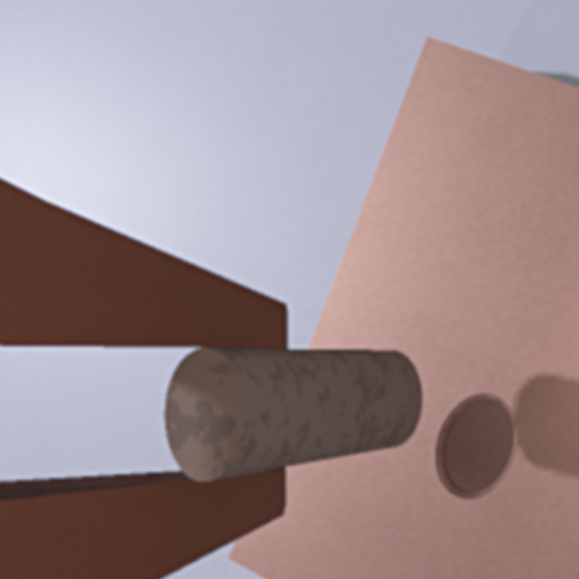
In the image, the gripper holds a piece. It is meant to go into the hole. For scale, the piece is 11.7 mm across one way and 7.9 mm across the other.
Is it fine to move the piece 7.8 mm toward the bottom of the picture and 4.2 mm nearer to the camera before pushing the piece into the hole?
Not yet. Roll the piece 22° clockwise, as seen from its tail end. Then make that move, and slide it straight in.
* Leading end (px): (391, 398)
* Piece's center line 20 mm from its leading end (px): (321, 404)
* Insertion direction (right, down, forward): [0.40, 0.00, 0.92]
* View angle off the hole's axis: 18°
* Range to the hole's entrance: 16.7 cm
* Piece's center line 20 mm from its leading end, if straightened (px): (323, 407)
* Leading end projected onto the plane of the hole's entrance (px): (433, 393)
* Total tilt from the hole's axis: 1°
